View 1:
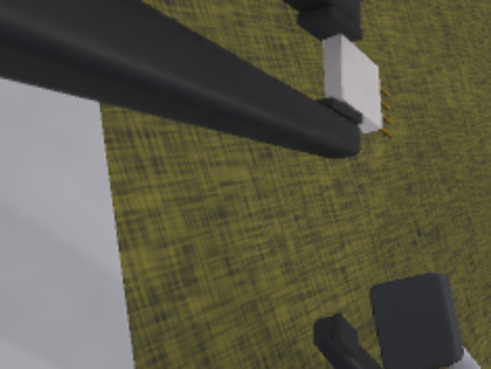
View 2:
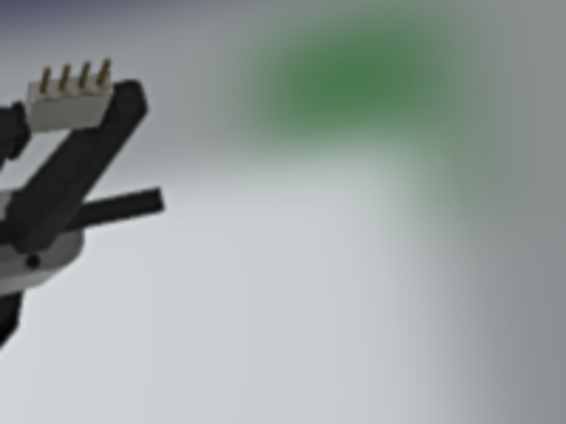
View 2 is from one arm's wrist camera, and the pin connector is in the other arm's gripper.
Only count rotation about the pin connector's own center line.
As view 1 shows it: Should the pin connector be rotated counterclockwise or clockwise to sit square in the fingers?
clockwise
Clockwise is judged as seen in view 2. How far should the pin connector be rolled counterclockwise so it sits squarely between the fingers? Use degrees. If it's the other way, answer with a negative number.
7
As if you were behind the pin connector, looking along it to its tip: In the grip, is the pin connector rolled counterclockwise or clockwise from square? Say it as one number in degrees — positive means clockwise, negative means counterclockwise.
-7
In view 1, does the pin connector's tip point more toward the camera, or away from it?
away
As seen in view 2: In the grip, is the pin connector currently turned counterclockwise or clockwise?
clockwise
